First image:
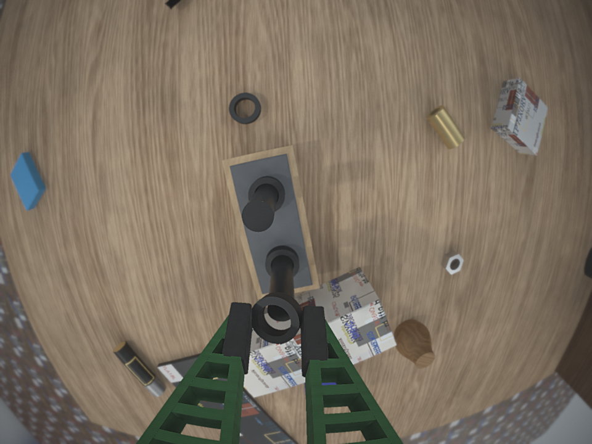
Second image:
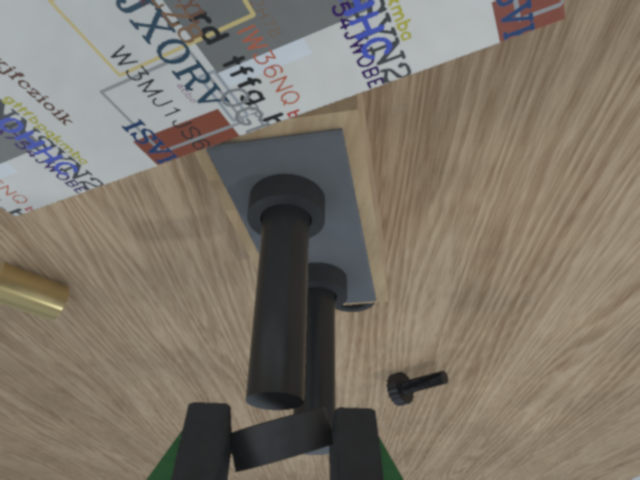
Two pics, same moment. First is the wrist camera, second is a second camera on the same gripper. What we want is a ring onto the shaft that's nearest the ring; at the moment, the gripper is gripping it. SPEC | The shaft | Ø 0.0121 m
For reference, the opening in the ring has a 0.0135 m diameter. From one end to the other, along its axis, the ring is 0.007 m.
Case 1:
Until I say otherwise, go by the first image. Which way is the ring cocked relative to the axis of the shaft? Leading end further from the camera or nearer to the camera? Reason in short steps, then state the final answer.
Leading end at (279, 315)
10 mm back along its center line: (271, 323)
If it were straight, that would be at (279, 329)
The difference has a component of 4.8 px nearer to the camera
At about 2.04 px/mm, that's 4.8 / 2.04 = 2.4 mm
Its rear end leans asin(2.4 / 10) = 14° that way, so its leading end points further from the camera
Answer: further
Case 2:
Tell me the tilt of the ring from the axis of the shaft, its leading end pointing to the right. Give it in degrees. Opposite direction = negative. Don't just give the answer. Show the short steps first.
Leading end at (279, 315)
10 mm back along its center line: (271, 323)
If it were straight, that would be at (279, 329)
The difference has a component of 7.4 px to the left
At about 2.63 px/mm, that's 7.4 / 2.63 = 2.8 mm
Its rear end leans asin(2.8 / 10) = 16° that way, so its leading end points to the right
Answer: 16
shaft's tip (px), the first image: (281, 310)
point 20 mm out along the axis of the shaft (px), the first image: (280, 340)
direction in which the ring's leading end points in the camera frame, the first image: [0.24, -0.01, 0.97]
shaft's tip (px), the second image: (274, 401)
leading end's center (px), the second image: (277, 420)
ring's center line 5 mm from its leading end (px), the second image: (283, 445)
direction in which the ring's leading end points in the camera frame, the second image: [-0.26, -0.91, 0.33]
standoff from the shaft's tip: 3.7 mm
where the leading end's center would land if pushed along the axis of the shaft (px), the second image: (278, 401)
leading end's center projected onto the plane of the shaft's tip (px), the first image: (279, 310)
